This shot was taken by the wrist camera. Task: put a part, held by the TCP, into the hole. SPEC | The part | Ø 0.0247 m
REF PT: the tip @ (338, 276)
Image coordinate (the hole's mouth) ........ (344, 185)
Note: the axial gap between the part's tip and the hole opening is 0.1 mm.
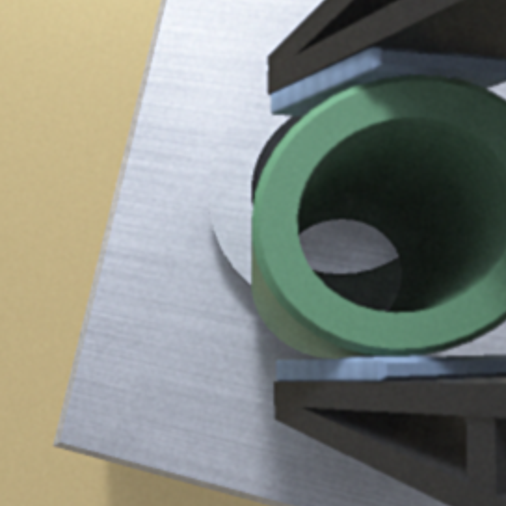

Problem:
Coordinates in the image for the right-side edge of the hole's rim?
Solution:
(444, 179)
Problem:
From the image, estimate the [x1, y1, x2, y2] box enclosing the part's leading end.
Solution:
[251, 194, 430, 358]
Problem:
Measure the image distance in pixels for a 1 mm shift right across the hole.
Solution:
7.4
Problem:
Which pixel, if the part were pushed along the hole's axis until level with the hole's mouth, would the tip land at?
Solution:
(338, 276)
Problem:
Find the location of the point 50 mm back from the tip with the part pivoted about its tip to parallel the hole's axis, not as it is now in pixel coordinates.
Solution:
(385, 231)
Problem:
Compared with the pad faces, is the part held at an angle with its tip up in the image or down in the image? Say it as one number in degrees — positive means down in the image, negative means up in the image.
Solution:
0
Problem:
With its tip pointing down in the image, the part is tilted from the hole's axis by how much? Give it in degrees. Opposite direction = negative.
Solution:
0
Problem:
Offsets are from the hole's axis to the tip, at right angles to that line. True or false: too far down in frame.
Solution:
True
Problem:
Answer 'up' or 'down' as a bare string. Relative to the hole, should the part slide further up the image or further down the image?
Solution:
up
